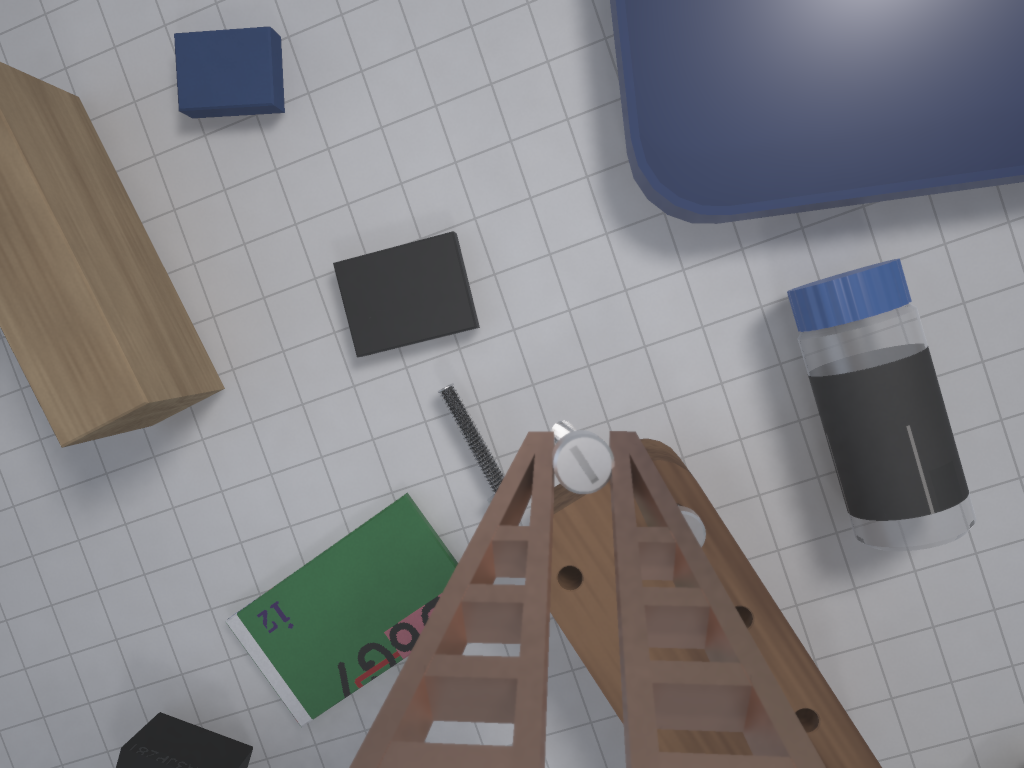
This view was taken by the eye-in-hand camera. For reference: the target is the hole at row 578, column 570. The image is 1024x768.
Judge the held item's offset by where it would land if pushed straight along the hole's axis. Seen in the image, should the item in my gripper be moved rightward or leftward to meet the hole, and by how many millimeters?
Rightward, 2 mm
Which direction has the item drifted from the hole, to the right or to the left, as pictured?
It has drifted to the left.
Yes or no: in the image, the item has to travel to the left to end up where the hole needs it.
No
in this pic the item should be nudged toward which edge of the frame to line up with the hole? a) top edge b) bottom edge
b
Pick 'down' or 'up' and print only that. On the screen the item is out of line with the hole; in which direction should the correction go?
down
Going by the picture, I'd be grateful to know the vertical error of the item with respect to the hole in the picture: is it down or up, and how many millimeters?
Up, 43 mm
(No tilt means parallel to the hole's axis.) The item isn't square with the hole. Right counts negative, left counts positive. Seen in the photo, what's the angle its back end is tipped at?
-7°
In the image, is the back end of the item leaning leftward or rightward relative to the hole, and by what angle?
Rightward, 7°
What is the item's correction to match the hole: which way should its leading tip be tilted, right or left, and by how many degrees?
Right, 7 degrees
